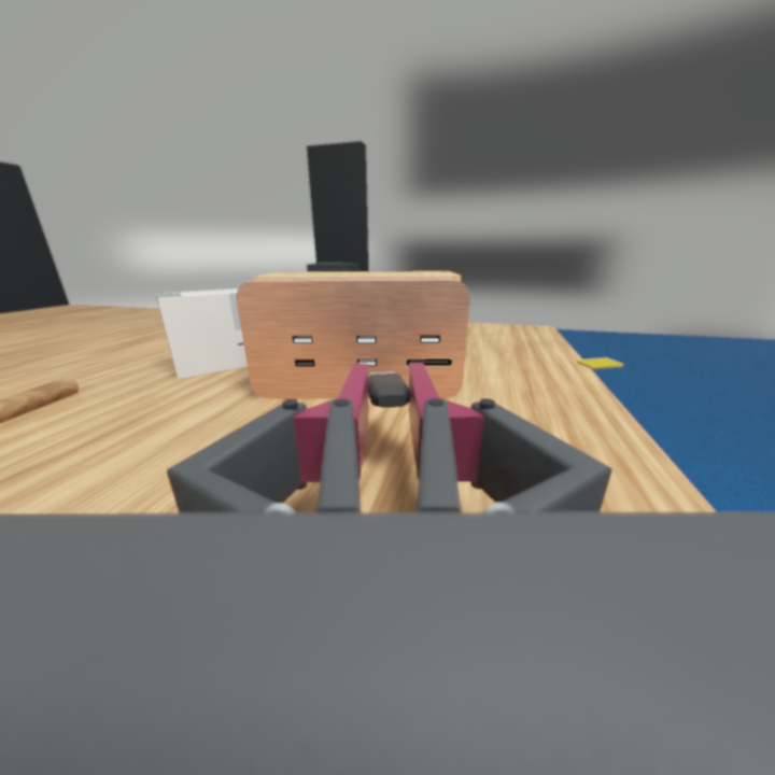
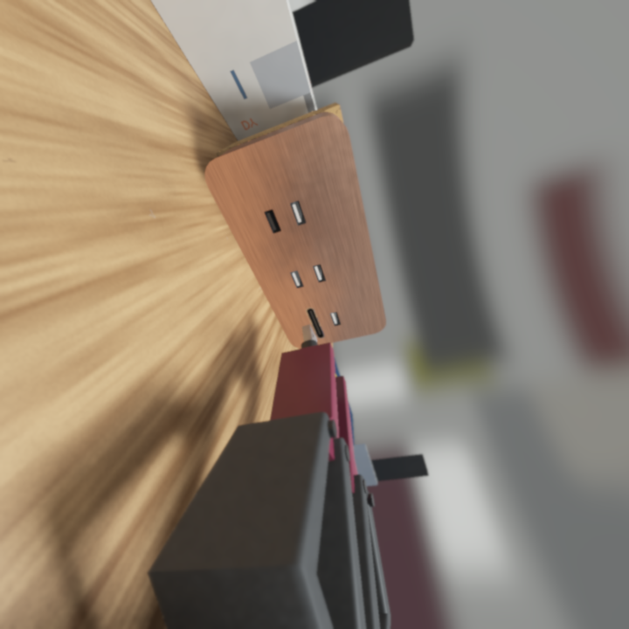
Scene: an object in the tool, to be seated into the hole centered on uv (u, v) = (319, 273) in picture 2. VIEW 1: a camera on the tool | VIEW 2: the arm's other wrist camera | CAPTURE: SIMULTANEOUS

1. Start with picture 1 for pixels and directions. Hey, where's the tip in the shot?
[382, 376]
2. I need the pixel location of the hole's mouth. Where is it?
[366, 339]
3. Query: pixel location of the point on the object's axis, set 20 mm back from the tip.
[386, 386]
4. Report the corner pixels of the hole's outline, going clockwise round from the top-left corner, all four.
[355, 335], [376, 335], [376, 343], [356, 343]
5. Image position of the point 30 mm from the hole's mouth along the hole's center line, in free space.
[362, 353]
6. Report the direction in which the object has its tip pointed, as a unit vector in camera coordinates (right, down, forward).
[-0.11, -0.27, 0.96]
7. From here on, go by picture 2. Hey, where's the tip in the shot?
[309, 332]
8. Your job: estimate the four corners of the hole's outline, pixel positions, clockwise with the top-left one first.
[312, 266], [320, 263], [326, 280], [318, 282]
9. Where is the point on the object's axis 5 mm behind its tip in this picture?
[310, 339]
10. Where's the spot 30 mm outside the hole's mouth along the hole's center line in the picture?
[319, 302]
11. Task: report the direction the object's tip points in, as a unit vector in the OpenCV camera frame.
[-0.13, -0.68, 0.72]
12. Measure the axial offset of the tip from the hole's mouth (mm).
39.5
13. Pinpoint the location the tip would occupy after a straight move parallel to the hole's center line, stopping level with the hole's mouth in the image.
[310, 290]
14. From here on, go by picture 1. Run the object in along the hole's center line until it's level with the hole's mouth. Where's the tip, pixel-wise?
[383, 353]
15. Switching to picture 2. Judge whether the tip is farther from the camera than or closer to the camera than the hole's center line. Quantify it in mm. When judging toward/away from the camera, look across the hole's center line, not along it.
12.5 mm farther
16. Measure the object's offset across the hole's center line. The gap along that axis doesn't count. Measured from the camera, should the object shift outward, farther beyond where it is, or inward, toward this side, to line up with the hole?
Inward
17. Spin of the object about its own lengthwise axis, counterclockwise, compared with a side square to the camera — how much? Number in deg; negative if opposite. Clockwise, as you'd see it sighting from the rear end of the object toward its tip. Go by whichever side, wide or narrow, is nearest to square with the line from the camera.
12
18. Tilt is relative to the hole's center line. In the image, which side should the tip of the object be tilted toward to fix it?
Right
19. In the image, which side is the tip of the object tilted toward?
Left
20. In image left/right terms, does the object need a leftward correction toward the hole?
No
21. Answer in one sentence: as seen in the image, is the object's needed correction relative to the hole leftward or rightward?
Its needed correction is rightward.
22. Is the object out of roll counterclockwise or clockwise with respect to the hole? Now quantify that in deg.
0°
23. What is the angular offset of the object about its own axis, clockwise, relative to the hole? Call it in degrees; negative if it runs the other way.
0
